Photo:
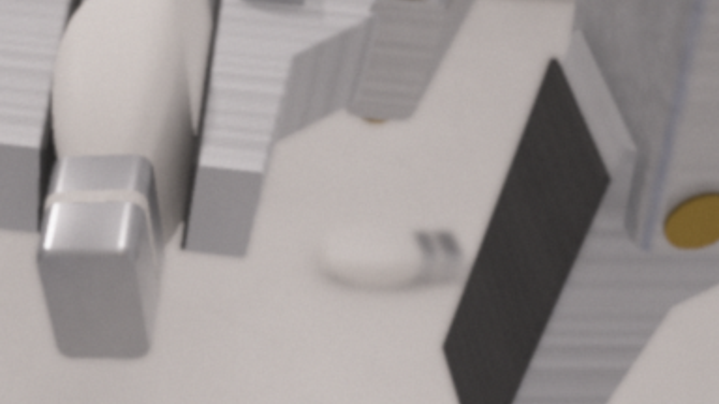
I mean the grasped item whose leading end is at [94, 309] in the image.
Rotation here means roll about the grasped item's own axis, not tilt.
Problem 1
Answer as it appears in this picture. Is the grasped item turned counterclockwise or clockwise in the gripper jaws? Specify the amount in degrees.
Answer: counterclockwise, 11°

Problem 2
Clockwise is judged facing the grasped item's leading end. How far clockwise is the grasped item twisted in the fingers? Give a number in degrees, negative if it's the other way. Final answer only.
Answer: -11

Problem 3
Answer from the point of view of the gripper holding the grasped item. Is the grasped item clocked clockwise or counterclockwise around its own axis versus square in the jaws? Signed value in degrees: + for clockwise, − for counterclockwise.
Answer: 11

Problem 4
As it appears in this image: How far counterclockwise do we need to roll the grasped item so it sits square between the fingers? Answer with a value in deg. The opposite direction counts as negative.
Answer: -11
